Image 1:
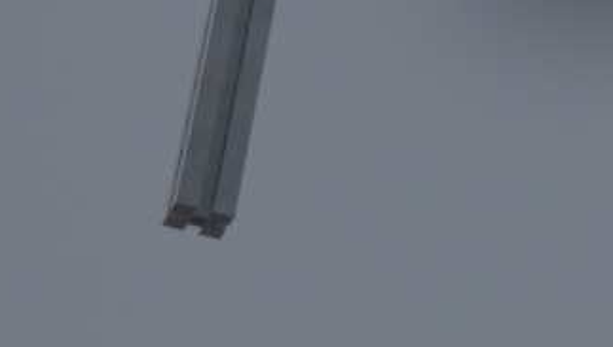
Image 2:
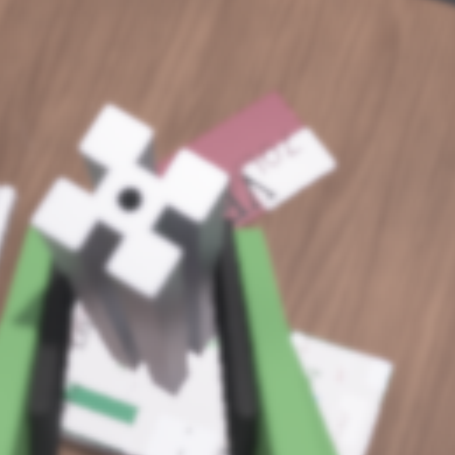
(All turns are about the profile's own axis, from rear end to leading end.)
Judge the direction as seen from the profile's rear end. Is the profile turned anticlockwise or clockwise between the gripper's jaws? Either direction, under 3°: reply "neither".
Clockwise
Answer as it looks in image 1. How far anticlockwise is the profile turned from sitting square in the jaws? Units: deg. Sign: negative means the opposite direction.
31.2
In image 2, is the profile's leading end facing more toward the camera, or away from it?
Away
